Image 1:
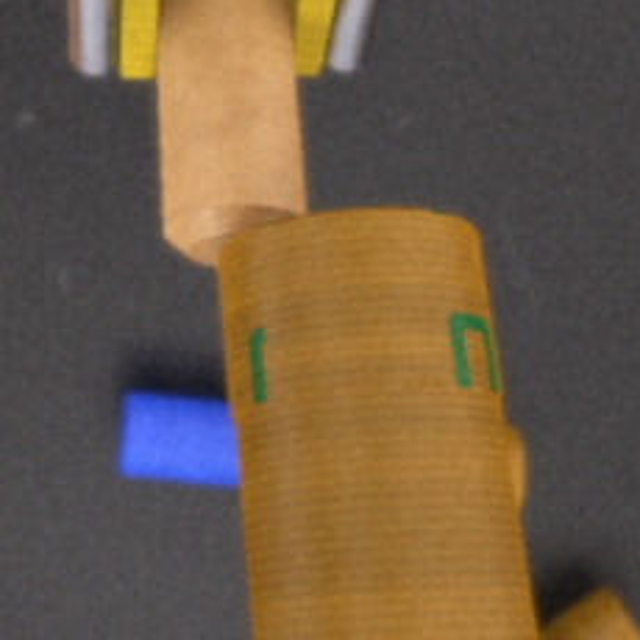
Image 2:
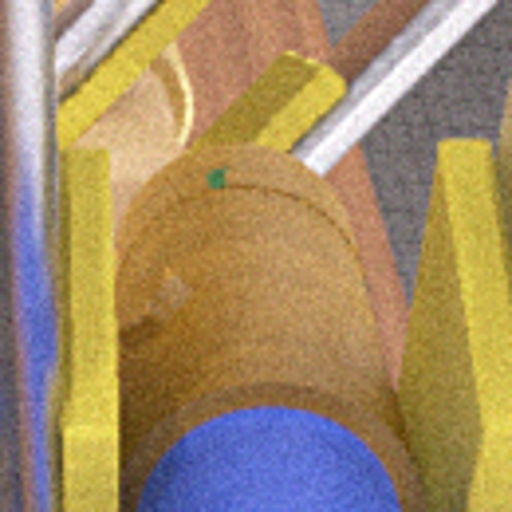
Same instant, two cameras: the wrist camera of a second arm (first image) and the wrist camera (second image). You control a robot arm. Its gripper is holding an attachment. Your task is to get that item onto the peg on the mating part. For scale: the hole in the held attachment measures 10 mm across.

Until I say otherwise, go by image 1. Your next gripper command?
Tilt the attachment's rear end 5° toward the camera, pivoting on its leading end. Move the attachment 7 mm left and 3 mm away from the camera. Then push it straight on.
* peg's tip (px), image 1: [237, 250]
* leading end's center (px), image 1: [345, 243]
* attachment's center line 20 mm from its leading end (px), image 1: [387, 588]
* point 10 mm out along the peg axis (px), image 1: [247, 407]
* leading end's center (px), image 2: [234, 258]
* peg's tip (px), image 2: [130, 226]
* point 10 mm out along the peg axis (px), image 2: [135, 261]
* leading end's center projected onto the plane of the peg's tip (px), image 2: [233, 255]
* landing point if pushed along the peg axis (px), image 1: [343, 230]
